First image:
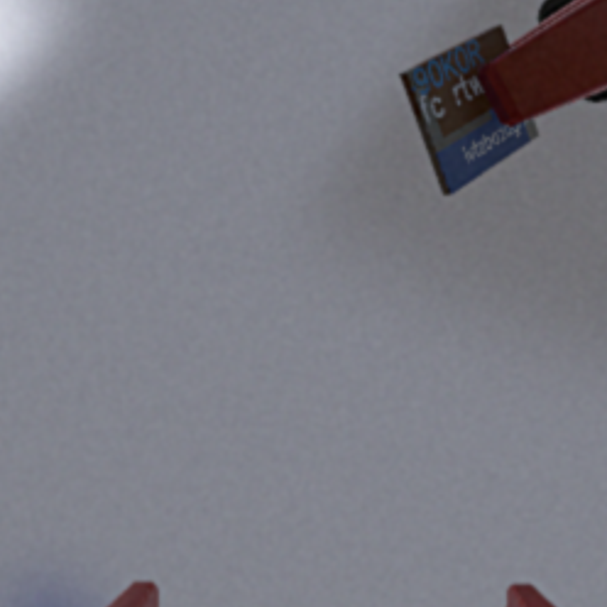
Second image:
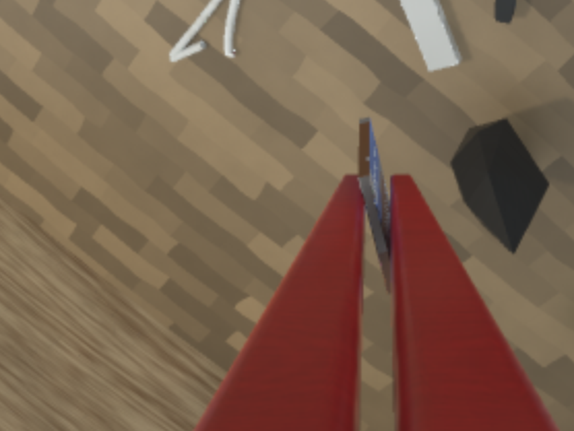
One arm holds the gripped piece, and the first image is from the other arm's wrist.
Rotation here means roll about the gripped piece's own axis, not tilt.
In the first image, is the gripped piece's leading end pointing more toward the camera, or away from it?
toward

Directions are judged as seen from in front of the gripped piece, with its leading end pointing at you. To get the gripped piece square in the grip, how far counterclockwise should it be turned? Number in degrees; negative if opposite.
13

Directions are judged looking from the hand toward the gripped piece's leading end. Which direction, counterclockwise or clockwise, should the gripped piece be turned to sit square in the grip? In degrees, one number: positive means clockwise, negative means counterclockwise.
13
